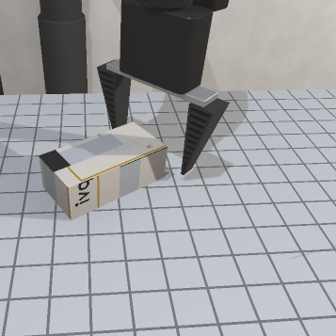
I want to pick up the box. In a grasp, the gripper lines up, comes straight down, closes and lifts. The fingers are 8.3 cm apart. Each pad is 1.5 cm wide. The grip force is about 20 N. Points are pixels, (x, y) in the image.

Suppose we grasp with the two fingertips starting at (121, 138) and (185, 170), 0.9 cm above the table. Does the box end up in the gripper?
No.
